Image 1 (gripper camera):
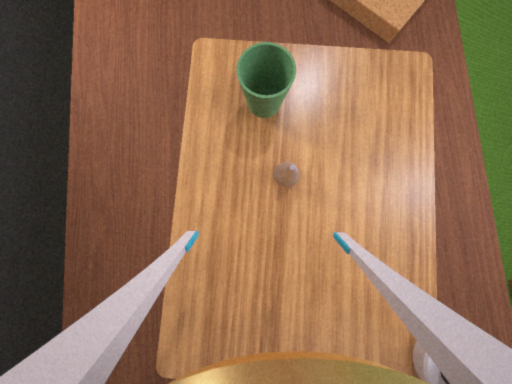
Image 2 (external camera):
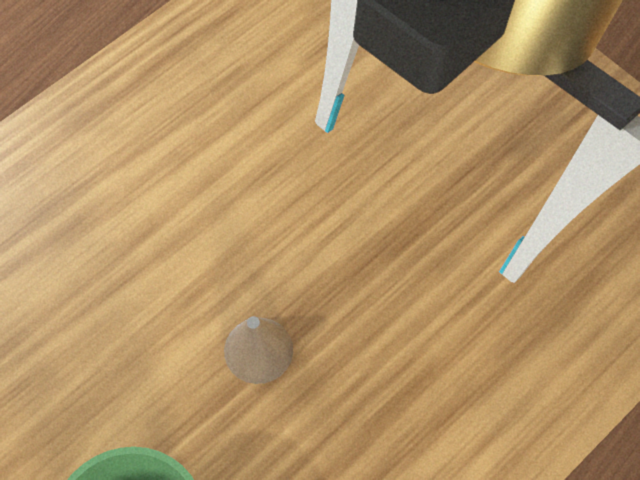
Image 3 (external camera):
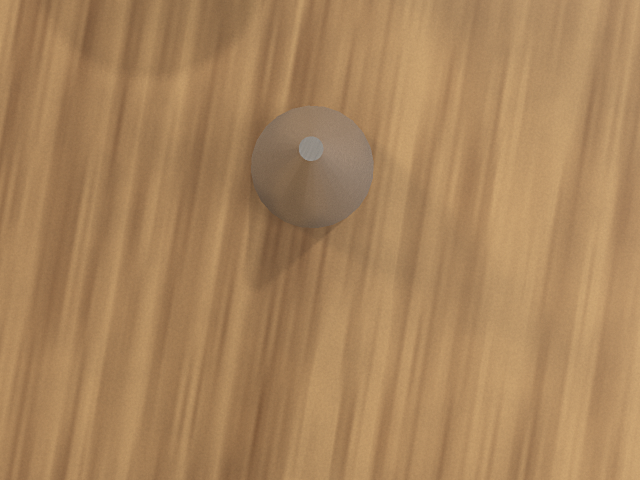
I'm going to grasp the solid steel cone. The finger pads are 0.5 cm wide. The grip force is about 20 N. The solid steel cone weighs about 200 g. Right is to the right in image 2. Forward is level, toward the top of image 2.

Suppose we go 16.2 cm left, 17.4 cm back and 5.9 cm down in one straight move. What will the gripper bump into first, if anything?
Nothing
